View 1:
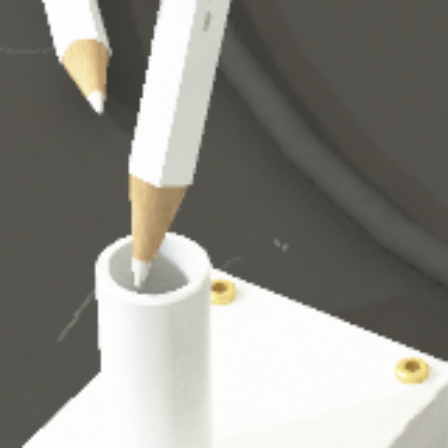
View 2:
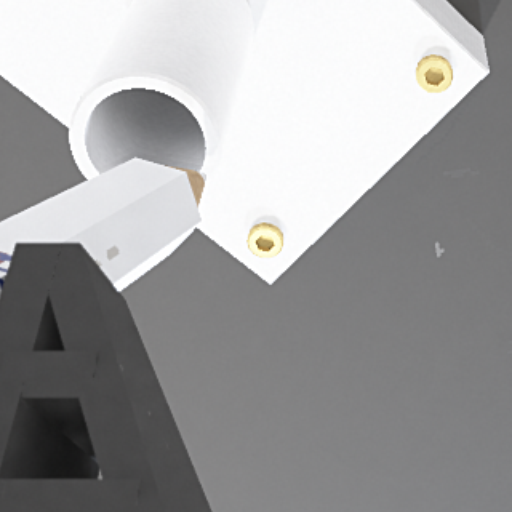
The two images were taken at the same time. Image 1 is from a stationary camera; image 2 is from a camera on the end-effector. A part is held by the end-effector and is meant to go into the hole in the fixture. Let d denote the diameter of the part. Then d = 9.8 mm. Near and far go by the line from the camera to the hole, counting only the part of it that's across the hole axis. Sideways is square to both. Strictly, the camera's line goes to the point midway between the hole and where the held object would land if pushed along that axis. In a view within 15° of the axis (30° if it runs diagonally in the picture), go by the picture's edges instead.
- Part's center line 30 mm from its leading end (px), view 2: [107, 234]
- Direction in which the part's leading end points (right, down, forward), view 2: [0.00, -0.30, 0.95]
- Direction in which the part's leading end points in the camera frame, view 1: [-0.18, 0.80, 0.57]
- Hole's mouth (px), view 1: [153, 265]
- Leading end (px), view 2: [202, 176]
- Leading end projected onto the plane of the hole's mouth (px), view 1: [138, 295]
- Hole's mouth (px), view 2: [145, 143]
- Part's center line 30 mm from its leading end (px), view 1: [178, 83]
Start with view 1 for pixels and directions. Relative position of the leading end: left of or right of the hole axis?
Left
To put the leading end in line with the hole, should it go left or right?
Right
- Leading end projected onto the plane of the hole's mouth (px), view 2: [204, 170]
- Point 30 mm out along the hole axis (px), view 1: [146, 83]
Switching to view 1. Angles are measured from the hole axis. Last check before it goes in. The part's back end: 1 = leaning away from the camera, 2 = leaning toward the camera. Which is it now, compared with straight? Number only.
1
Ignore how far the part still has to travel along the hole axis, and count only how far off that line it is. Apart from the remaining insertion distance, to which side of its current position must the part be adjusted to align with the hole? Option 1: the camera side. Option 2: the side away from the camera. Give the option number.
2
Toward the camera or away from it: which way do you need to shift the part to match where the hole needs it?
Away
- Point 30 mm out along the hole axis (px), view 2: [95, 271]
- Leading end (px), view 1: [137, 284]
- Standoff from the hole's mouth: 1.8 mm
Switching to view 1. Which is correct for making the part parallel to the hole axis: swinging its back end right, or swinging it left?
Left
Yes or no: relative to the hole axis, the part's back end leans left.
No
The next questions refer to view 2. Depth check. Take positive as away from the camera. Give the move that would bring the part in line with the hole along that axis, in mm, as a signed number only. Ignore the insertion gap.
-0.6
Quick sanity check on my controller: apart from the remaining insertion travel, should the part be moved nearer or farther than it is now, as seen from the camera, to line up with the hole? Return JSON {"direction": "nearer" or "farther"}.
{"direction": "nearer"}
